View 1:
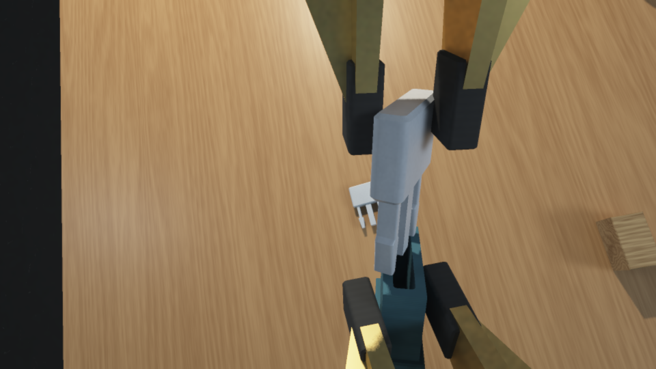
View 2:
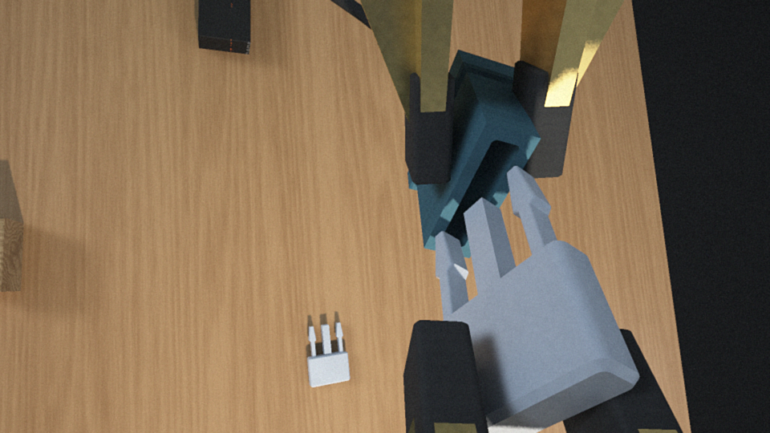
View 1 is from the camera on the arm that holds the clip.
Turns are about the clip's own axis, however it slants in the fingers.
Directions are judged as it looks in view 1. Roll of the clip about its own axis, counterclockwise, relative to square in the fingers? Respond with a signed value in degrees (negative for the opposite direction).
-31

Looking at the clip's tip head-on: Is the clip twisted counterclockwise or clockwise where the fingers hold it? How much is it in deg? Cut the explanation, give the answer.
counterclockwise, 31 degrees

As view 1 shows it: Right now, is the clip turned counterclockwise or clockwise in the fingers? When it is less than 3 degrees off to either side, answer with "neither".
clockwise

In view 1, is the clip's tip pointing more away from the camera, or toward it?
away
